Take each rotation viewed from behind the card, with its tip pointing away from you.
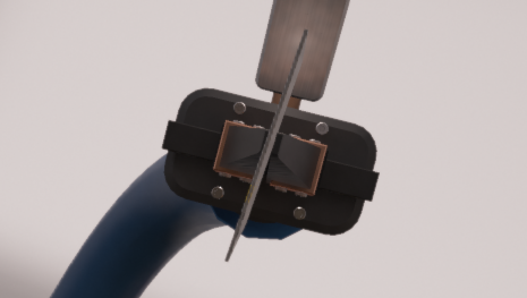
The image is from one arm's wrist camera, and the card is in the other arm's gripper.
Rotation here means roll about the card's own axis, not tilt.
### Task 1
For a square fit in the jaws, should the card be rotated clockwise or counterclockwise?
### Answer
Clockwise
